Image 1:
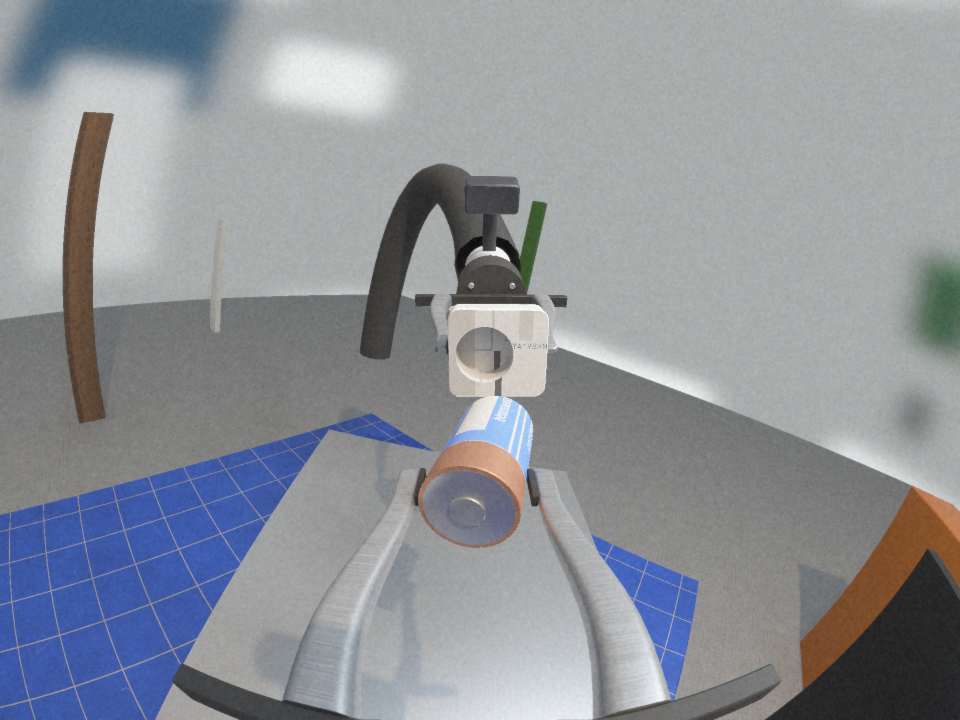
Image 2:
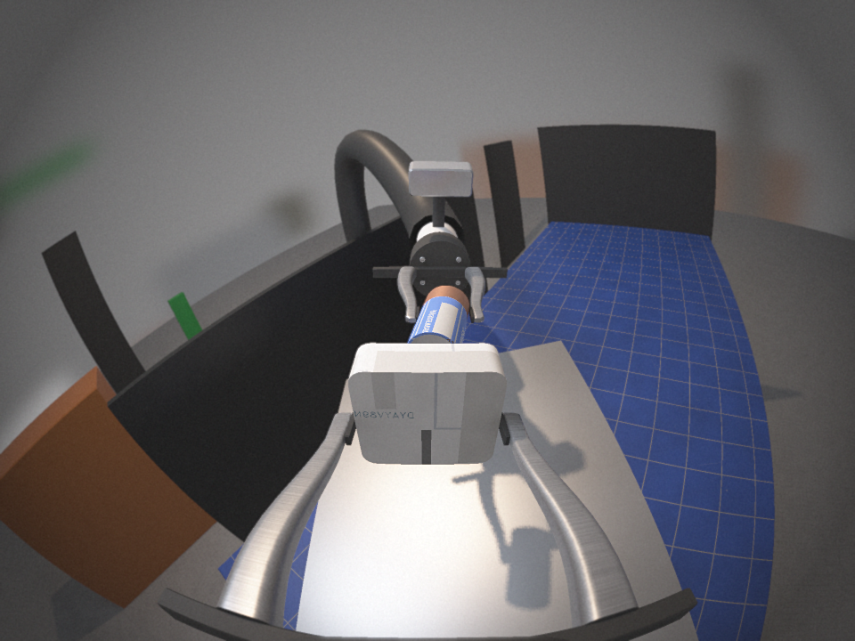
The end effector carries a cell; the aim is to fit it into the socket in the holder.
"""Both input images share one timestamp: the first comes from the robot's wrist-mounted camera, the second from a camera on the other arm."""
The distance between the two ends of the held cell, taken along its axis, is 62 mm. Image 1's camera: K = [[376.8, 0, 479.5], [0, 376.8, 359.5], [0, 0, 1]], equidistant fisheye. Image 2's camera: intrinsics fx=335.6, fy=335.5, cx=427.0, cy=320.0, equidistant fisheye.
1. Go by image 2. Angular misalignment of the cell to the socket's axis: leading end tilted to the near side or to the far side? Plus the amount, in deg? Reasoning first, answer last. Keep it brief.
Leading end at (432, 355)
50 mm back along its center line: (445, 312)
If it were straight, that would be at (431, 315)
The difference has a component of 3.0 px to the near side
At about 1.22 px/mm, that's 3.0 / 1.22 = 2.5 mm
Its rear end leans asin(2.5 / 50) = 3° that way, so its leading end points to the far side
=> 3° to the far side
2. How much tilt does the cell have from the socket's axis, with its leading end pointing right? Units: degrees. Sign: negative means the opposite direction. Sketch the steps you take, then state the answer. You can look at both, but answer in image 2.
Leading end at (432, 355)
50 mm back along its center line: (445, 312)
If it were straight, that would be at (431, 315)
The difference has a component of 13.8 px right
At about 1.38 px/mm, that's 13.8 / 1.38 = 10.0 mm
Its rear end leans asin(10.0 / 50) = 12° that way, so its leading end points left
=> -12
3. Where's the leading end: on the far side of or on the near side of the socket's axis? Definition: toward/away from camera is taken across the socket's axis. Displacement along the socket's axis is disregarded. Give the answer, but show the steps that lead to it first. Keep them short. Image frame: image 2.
Image 2: leading end at (432, 355), socket at (445, 394)
Image 1: leading end at (496, 429), socket at (484, 355)
Let g be the gap along the axis, d the offset away from image 2's camera, and s the offset to the right in image 2
s ≈ -5.7 mm
In image 2 it looks 23.9 mm out along the axis: 0.67 g - 0.75 d - 0.02 s = 23.9
In image 1 it looks 33.9 mm out along the axis: 0.3 g + 0.95 d - 0.11 s = 33.9
Solving: g = 55.2 mm, d = 17.6 mm
=> far side
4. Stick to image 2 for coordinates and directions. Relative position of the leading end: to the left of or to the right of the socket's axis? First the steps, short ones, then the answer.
Leading end at (432, 355), socket at (445, 394)
Gap along the axis ≈ 55.3 mm
Pushed straight in, it lands at (433, 422)
Its miss has a component of 12.6 px left
Scale that way ≈ 2.23 px/mm
Offset = 12.6 / 2.23 = 5.7 mm
=> left
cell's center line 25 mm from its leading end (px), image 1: (487, 456)
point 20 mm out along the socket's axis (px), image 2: (443, 366)
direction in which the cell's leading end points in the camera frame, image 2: [-0.20, 0.53, -0.83]
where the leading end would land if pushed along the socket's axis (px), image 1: (492, 384)
